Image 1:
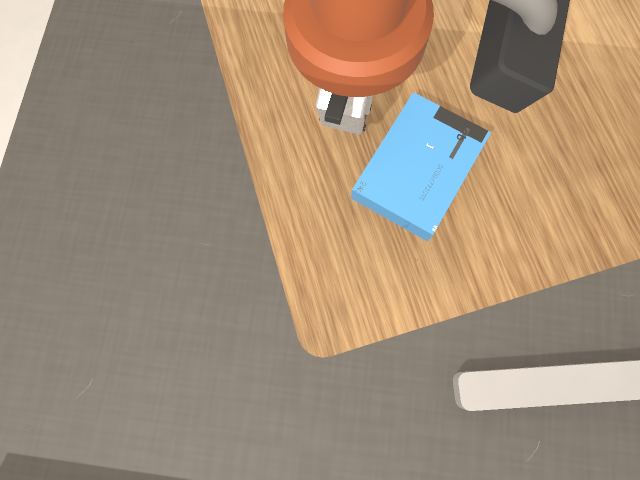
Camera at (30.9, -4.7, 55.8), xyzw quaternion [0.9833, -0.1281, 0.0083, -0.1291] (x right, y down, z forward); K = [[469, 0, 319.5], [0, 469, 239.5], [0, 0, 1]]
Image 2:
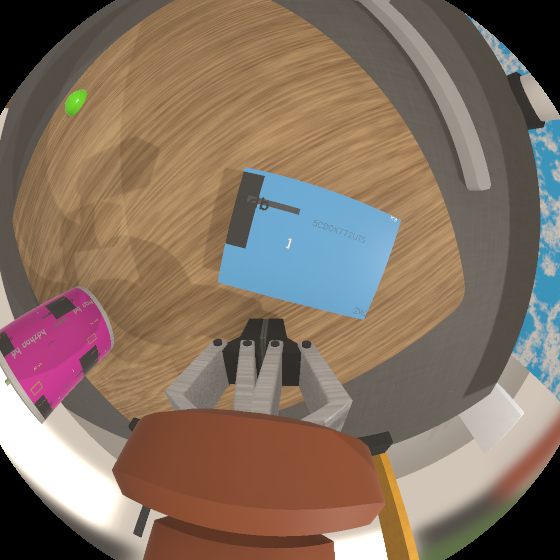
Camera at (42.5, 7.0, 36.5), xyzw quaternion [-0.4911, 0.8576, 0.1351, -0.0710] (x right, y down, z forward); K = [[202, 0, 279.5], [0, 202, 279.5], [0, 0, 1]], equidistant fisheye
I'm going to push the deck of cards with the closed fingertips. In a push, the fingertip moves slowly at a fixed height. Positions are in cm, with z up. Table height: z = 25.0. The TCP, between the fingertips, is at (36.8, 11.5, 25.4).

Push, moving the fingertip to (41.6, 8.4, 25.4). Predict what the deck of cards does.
It slides, and turns clockwise by about 30° (seen from above).

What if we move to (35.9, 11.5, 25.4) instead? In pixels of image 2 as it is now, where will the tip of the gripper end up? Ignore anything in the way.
(274, 344)

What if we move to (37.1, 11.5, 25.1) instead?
(264, 328)

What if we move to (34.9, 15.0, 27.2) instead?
(237, 388)

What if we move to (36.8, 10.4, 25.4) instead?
(281, 327)
